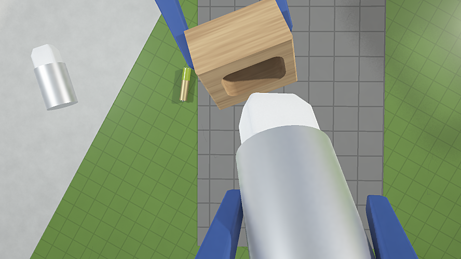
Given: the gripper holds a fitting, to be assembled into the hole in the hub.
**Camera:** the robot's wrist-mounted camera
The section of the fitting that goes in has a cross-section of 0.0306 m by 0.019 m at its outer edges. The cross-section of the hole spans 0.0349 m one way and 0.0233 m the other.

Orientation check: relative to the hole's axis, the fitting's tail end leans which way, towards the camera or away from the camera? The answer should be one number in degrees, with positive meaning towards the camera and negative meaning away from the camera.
+15

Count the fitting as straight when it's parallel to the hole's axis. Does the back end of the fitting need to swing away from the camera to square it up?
Yes

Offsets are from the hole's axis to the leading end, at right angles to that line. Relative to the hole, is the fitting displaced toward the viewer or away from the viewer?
Toward the viewer

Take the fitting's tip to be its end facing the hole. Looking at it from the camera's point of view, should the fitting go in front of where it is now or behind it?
behind

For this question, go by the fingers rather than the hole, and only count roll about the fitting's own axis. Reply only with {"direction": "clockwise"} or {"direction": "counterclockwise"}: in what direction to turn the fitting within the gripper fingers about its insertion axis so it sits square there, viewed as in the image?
{"direction": "counterclockwise"}

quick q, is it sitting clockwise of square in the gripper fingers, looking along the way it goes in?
yes

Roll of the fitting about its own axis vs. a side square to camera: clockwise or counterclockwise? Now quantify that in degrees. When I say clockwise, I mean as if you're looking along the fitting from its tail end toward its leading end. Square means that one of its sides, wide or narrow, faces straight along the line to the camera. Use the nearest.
Clockwise, 23°

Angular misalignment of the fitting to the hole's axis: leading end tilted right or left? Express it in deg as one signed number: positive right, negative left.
+6

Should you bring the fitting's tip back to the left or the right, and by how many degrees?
The left, 6°

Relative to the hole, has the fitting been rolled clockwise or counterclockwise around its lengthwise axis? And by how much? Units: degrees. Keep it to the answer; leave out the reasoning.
Clockwise, 25°

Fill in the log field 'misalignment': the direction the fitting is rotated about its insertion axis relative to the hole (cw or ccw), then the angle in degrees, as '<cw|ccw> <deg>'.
cw 25
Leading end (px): (271, 103)
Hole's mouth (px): (254, 77)
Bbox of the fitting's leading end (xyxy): [245, 92, 298, 114]
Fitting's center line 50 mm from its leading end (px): (297, 205)
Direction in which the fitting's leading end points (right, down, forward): [-0.12, -0.74, 0.67]
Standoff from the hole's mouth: 25.8 mm
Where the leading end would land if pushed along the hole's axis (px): (254, 60)
